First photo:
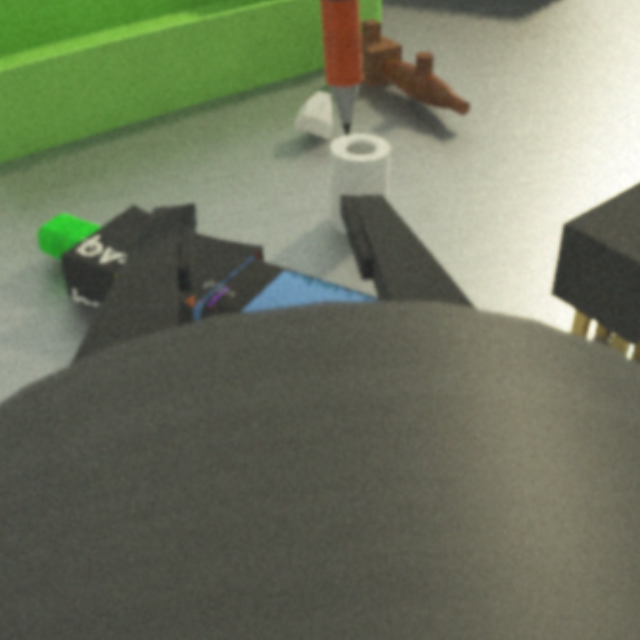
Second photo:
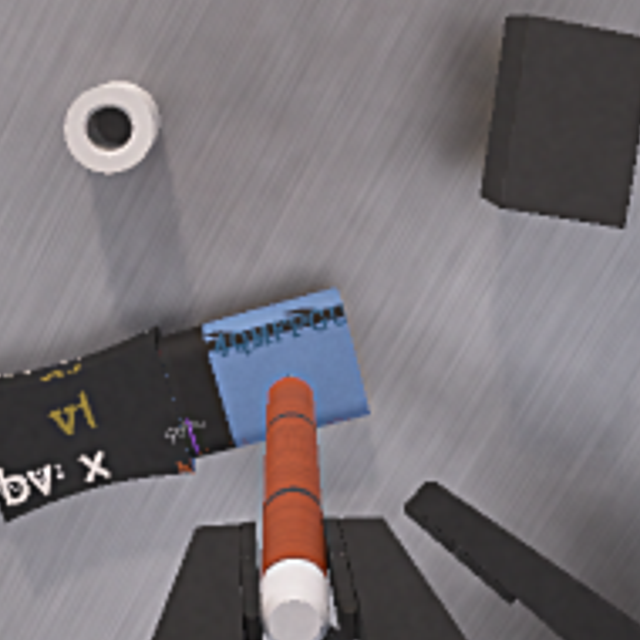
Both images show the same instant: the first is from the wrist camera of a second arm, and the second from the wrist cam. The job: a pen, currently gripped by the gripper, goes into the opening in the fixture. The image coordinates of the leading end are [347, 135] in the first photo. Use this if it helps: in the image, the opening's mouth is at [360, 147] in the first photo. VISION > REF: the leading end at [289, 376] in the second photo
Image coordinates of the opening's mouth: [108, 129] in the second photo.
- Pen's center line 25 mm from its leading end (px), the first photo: [341, 24]
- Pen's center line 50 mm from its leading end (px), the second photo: [292, 481]
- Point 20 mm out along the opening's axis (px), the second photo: [98, 136]
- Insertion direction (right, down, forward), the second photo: [0.03, -0.38, 0.92]
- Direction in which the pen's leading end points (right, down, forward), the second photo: [0.07, -0.42, 0.91]
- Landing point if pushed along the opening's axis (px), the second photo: [282, 339]
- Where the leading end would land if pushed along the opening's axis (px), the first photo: [345, 248]

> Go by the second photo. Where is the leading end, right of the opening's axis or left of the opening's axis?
Right

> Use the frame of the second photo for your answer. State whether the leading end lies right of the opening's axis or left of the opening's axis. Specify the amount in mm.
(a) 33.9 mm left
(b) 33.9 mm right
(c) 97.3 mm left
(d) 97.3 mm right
b

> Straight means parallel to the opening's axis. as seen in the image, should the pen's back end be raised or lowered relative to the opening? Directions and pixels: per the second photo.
it should be raised.

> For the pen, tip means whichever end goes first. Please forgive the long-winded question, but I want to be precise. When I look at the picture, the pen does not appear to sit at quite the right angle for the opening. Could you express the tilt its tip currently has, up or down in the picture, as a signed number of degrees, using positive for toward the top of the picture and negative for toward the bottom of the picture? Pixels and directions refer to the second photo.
+2°

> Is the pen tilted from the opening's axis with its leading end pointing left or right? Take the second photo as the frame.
Right

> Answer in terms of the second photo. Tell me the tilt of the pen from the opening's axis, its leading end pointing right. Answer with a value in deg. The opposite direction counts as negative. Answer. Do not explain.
2

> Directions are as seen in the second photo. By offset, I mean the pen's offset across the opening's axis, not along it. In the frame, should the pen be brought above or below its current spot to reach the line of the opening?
Above
